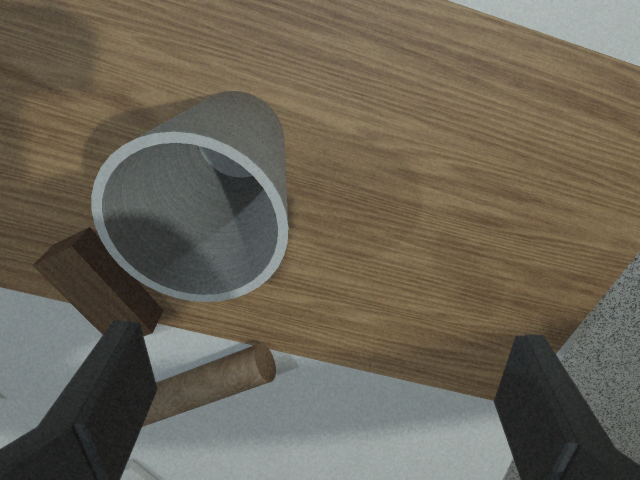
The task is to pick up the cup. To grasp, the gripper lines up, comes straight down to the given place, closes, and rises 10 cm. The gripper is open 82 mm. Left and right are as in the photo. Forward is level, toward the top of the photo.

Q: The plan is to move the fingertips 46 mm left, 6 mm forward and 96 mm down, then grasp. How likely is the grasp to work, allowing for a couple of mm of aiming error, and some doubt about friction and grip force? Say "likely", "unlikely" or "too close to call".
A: likely

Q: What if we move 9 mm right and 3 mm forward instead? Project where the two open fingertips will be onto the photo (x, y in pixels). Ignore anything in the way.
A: (186, 349) and (547, 361)

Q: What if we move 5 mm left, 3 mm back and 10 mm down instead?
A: (145, 333) and (467, 345)
